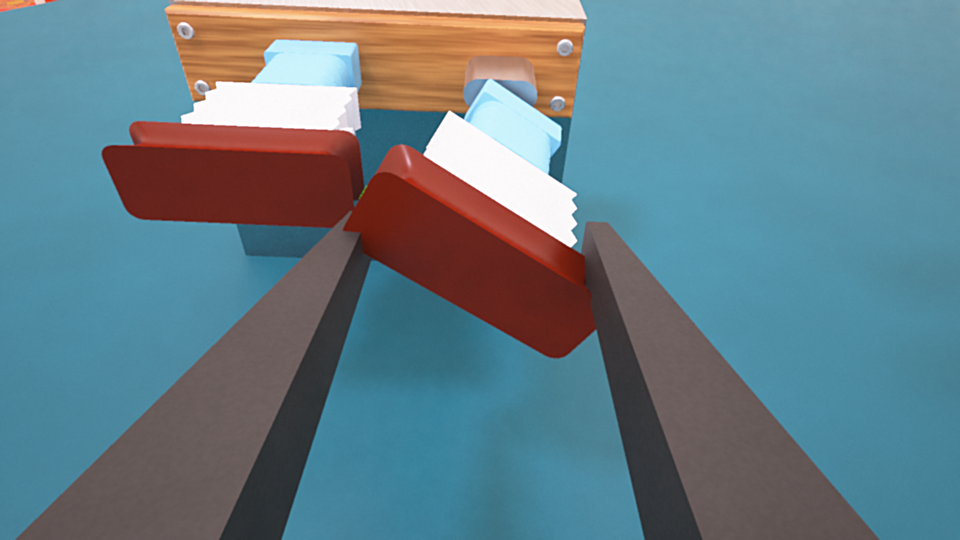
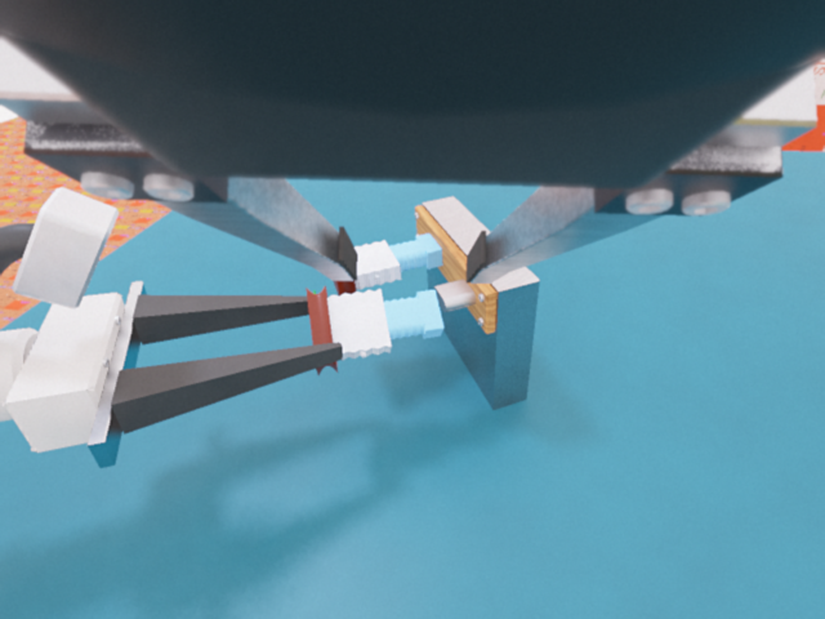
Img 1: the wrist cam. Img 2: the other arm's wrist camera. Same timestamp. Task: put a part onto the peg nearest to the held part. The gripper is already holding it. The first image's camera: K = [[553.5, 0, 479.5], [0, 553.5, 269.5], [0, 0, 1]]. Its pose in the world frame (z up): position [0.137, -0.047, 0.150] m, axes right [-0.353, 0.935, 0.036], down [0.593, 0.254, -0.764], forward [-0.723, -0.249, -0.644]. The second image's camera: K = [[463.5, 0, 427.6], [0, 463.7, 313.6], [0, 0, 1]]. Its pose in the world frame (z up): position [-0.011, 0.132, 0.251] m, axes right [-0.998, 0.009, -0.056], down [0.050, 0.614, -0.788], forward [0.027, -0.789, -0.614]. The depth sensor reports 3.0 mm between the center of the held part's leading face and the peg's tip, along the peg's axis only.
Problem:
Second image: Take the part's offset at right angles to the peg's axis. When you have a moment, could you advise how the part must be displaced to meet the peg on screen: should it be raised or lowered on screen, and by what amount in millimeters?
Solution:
Raised, 8 mm
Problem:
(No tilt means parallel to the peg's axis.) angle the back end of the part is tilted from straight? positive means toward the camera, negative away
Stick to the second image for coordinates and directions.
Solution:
-3°
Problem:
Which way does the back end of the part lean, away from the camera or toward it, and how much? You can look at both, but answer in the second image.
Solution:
Away from the camera, 3 degrees.
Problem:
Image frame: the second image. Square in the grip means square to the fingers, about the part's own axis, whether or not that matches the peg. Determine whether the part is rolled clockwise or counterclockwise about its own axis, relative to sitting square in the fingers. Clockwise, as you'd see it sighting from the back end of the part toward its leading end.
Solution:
Clockwise
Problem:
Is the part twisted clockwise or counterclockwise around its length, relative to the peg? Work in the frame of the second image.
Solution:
Clockwise
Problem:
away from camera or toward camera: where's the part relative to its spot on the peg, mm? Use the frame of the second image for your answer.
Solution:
away from camera, 1 mm
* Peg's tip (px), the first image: (500, 95)
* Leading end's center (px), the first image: (513, 121)
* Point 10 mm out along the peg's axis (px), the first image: (500, 110)
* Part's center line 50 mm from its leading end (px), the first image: (493, 207)
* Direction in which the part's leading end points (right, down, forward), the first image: [0.14, -0.59, 0.79]
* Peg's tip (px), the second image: (439, 299)
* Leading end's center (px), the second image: (438, 312)
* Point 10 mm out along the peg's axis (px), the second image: (424, 303)
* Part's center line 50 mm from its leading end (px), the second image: (355, 325)
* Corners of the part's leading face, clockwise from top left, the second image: (435, 289), (444, 328), (441, 336), (432, 298)
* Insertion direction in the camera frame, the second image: [0.94, -0.25, 0.24]
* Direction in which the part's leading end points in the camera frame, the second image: [0.97, -0.14, 0.18]
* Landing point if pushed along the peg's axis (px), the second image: (442, 311)
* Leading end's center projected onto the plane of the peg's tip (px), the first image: (513, 117)
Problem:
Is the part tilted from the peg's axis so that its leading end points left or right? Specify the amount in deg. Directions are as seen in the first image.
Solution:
Right, 6°
